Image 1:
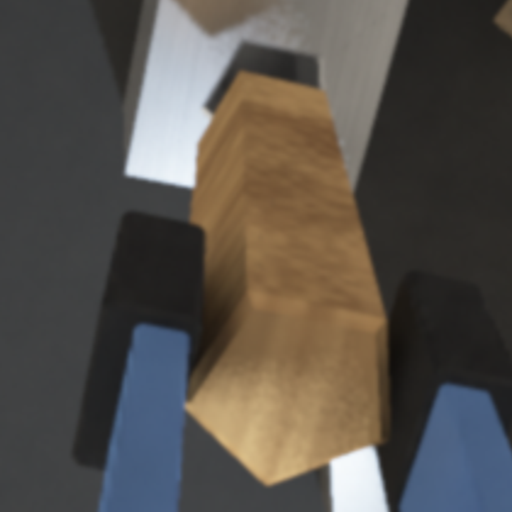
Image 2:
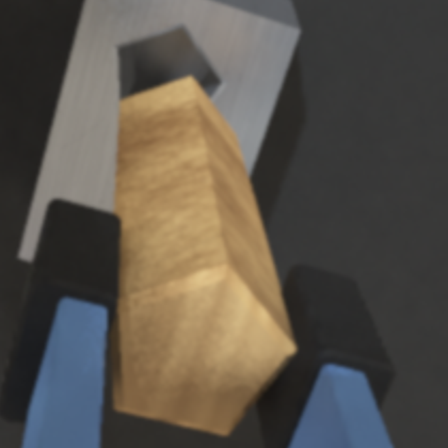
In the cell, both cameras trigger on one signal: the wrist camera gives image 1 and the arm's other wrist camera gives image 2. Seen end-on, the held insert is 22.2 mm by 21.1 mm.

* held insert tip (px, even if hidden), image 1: [269, 135]
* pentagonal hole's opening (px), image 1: [269, 102]
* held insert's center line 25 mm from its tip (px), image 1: [274, 187]
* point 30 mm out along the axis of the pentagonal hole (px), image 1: [291, 157]
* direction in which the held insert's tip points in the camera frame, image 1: [-0.07, -0.44, 0.89]
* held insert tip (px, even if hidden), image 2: [172, 134]
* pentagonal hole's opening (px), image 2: [164, 83]
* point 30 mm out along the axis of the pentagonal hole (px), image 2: [154, 120]
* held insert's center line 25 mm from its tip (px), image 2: [177, 179]
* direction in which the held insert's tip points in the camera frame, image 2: [-0.07, -0.44, 0.89]
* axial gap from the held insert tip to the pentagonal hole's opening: 27.7 mm
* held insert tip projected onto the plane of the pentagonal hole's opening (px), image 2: [180, 99]
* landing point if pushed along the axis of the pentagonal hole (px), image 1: [251, 86]

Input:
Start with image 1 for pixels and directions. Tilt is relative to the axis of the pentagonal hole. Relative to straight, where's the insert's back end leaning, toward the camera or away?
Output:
It's leaning toward the camera.

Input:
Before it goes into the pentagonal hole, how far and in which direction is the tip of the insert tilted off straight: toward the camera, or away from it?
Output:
3° away from the camera

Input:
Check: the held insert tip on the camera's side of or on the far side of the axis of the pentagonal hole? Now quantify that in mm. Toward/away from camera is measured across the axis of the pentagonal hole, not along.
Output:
4.0 mm to the camera's side

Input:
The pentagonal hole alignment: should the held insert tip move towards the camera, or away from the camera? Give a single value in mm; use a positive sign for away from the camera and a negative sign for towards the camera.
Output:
4.0

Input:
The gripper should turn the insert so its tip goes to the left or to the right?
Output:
So the tip goes to the left.

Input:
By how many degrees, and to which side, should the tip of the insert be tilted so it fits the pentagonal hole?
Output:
4° to the left

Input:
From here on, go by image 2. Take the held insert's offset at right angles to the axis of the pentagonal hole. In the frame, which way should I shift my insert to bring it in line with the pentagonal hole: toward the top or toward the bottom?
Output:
top

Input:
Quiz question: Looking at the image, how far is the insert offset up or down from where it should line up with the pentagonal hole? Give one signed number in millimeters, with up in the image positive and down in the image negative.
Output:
-3.3 mm
